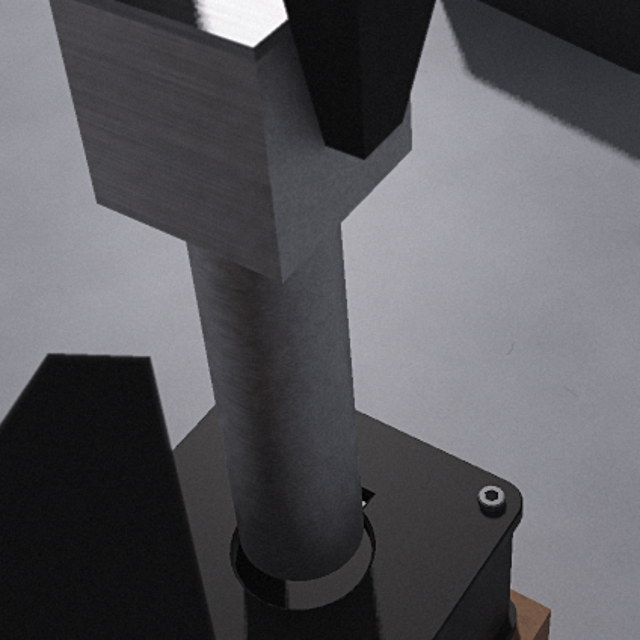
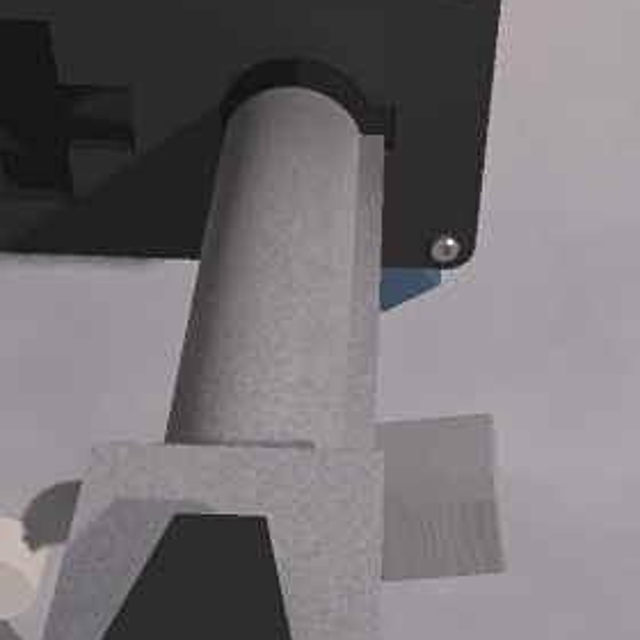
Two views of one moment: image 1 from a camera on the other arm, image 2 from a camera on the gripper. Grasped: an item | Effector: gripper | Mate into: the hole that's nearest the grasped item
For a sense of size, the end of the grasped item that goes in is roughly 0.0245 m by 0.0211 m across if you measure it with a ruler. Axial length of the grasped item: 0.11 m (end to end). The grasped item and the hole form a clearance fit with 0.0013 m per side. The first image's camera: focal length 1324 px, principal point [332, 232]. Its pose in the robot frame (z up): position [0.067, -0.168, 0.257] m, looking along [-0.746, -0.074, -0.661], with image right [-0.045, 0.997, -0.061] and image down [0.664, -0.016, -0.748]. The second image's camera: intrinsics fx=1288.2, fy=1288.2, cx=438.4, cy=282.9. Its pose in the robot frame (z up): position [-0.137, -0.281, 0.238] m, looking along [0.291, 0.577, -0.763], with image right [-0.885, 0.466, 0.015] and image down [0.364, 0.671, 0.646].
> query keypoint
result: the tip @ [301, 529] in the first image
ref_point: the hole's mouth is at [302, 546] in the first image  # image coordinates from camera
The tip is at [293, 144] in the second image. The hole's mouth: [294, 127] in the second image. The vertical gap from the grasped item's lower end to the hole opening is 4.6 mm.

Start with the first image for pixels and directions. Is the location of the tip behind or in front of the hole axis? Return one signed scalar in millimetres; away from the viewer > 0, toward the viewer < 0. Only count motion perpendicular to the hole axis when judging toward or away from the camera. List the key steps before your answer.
The first image: tip at [301, 529], hole at [302, 546]
The second image: tip at [293, 144], hole at [294, 127]
Let g be the gap along the axis, d the offset away from the first image's camera, and s the offset to the right in the first image
s ≈ 0.2 mm
In the first image it looks 2.8 mm out along the axis: 0.58 g + 0.81 d = 2.8
In the second image it looks 2.6 mm out along the axis: 0.55 g - 0.61 d + 0.56 s = 2.6
Solving: g = 4.7 mm, d = 0.1 mm
Final answer: 0.1
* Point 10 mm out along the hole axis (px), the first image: [298, 510]
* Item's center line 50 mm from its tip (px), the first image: [275, 321]
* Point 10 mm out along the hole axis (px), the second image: [289, 163]
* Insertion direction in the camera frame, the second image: [-0.02, -0.65, 0.76]
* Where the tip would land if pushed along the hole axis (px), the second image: [295, 127]
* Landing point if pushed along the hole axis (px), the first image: [303, 545]
